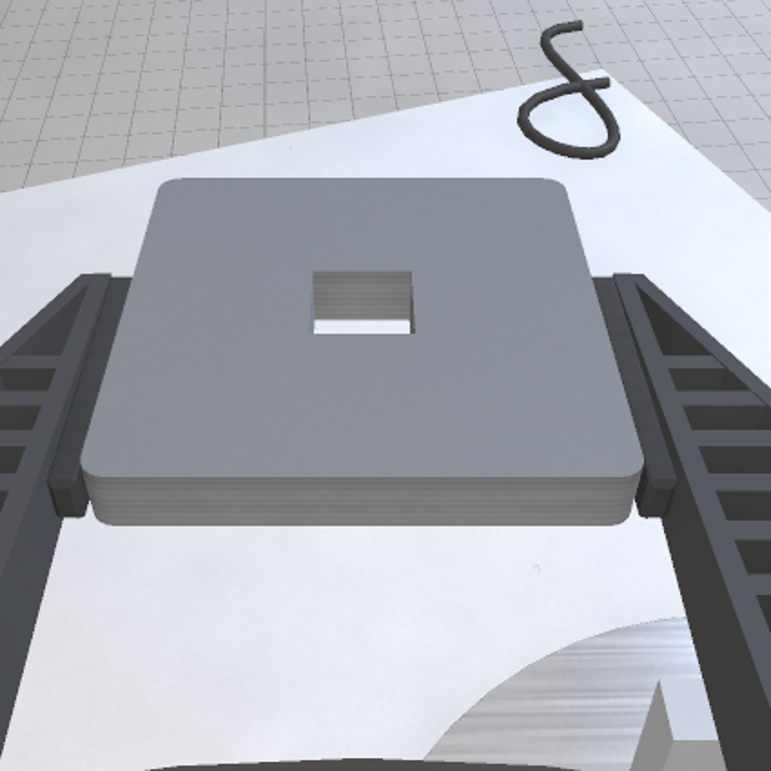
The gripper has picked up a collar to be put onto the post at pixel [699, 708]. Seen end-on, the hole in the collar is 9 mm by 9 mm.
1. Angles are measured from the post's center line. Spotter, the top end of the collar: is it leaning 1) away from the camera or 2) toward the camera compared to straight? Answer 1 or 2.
1
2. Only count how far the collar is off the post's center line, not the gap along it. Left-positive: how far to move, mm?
-40.8 mm
